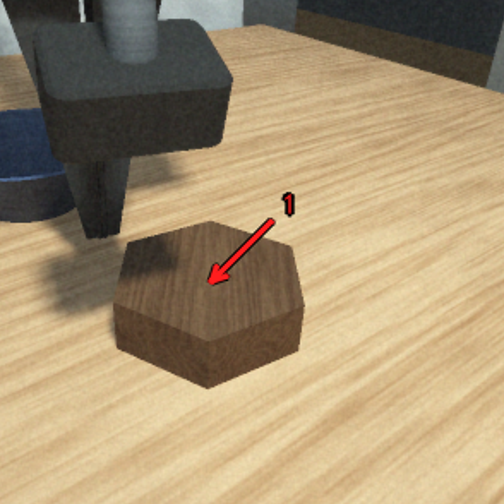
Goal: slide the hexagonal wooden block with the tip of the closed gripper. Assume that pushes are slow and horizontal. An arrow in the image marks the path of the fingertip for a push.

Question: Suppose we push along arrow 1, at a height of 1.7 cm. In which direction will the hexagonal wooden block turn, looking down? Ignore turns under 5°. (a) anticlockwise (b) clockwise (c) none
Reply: c
